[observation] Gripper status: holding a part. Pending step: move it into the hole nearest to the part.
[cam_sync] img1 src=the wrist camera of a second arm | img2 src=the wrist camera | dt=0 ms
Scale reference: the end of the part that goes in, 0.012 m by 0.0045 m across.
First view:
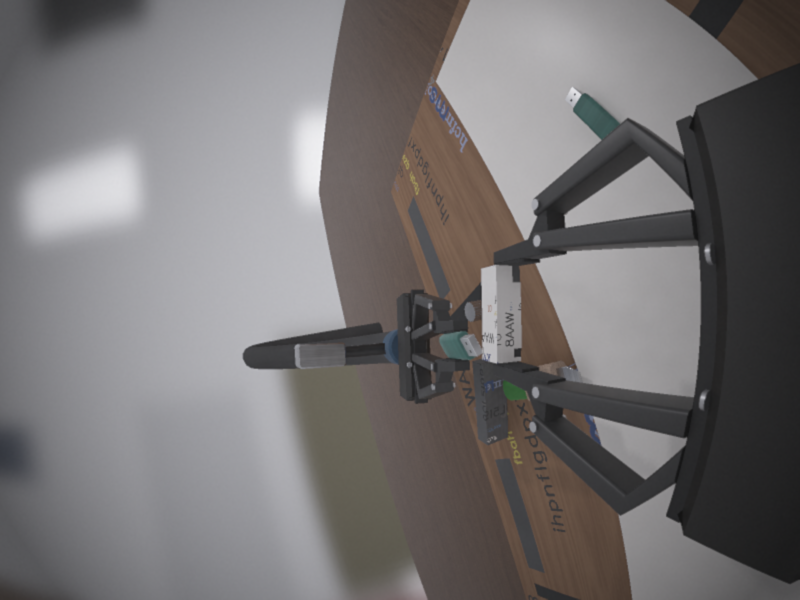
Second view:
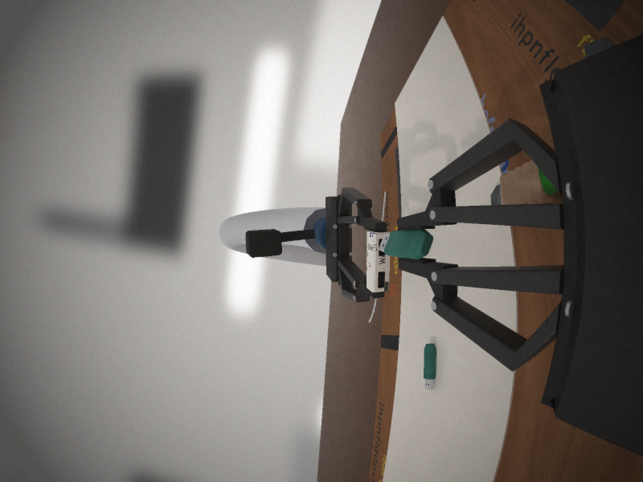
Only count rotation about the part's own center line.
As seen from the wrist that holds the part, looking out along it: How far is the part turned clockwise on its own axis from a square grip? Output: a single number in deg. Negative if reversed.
+27
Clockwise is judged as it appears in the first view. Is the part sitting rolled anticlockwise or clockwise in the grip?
Anticlockwise
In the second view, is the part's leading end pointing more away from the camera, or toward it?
Away
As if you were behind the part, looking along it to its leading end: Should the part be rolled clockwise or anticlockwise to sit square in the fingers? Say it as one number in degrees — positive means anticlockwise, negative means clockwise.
+27
